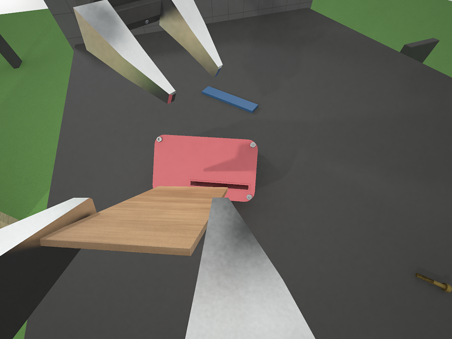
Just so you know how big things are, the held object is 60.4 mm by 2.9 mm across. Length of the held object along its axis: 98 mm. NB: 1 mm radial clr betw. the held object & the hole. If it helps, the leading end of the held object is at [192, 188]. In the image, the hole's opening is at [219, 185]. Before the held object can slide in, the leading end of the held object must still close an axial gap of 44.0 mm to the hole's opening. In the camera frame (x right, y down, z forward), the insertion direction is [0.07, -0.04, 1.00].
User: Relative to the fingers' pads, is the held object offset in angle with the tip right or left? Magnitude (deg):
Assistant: 7° right

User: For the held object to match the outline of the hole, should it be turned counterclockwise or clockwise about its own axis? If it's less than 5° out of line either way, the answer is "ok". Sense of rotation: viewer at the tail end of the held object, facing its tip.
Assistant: ok

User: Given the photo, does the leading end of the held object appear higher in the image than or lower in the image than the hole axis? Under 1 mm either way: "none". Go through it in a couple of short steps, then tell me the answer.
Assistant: Tip at [192, 188], hole at [219, 185]
Gap along the axis ≈ 44.0 mm
Pushed straight in, it lands at [202, 182]
Its miss has a component of 2.8 px up in the image
Scale that way ≈ 0.93 px/mm
Offset = 2.8 / 0.93 = 3.0 mm
=> Higher

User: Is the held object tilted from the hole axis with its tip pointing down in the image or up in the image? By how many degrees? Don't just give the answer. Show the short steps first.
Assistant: Tip at [192, 188]
50 mm back along its center line: [167, 206]
If it were straight, that would be at [172, 200]
The difference has a component of 6.1 px down in the image
At about 1.66 px/mm, that's 6.1 / 1.66 = 3.7 mm
Its tail end leans asin(3.7 / 50) = 4° that way, so its tip points up in the image
=> 4° up
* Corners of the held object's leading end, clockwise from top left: [158, 186], [227, 187], [227, 190], [159, 189]
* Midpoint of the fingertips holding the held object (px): [154, 210]
